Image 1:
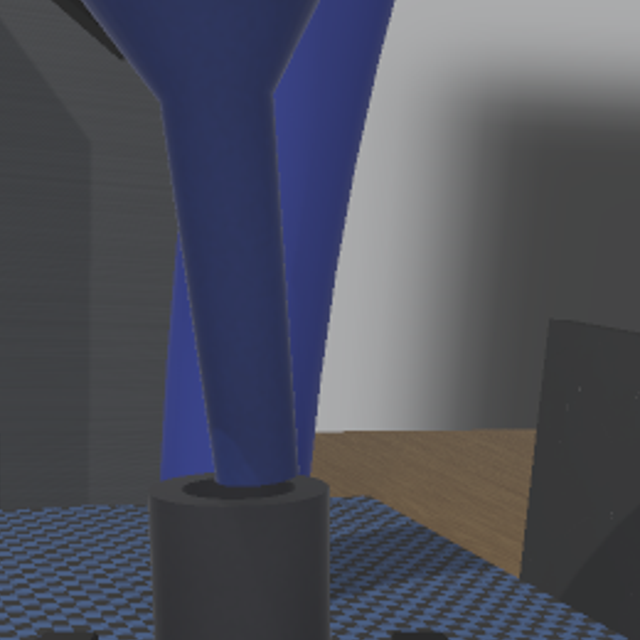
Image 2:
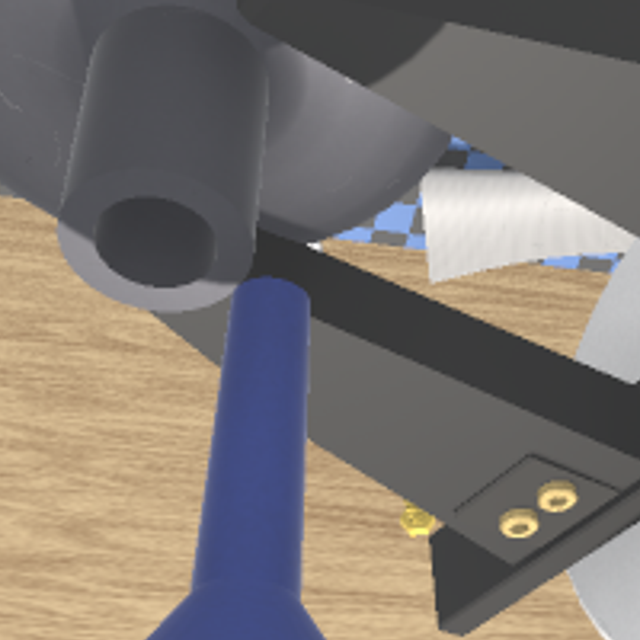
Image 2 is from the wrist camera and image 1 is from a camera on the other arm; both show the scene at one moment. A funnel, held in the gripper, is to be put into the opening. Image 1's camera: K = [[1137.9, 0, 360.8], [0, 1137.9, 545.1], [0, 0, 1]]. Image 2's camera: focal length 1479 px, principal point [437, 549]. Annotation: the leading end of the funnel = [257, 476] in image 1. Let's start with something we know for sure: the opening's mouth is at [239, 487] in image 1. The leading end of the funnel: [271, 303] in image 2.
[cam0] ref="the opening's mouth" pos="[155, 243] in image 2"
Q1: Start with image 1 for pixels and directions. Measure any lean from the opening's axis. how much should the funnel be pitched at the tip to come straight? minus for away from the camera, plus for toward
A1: +2°

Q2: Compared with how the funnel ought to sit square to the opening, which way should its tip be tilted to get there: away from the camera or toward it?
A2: Toward it

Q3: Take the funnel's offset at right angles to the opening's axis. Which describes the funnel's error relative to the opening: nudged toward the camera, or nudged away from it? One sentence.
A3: It's nudged toward the camera.

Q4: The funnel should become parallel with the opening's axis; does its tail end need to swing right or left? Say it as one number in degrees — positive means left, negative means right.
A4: -5

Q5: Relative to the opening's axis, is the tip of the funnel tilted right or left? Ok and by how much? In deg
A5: right, 5°
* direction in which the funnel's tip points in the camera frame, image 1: [0.08, 0.96, 0.29]
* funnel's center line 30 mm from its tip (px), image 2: [246, 586]
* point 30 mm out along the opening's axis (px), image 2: [116, 506]
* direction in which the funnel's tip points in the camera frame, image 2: [0.01, -0.87, 0.49]
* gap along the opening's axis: 0.32 cm
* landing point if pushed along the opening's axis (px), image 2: [273, 278]
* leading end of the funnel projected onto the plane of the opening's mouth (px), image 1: [258, 511]
